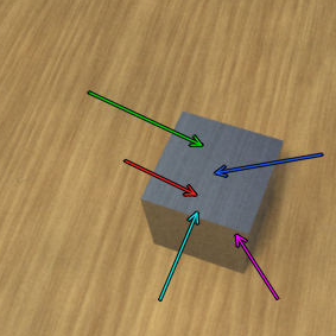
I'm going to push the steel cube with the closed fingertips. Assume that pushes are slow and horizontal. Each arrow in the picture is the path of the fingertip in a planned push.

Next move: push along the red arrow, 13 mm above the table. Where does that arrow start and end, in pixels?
From [125, 160] to [195, 194]

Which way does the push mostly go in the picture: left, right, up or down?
right

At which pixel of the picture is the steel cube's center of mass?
[214, 195]

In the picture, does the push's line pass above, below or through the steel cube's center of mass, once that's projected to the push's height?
Through it

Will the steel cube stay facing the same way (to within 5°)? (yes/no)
yes
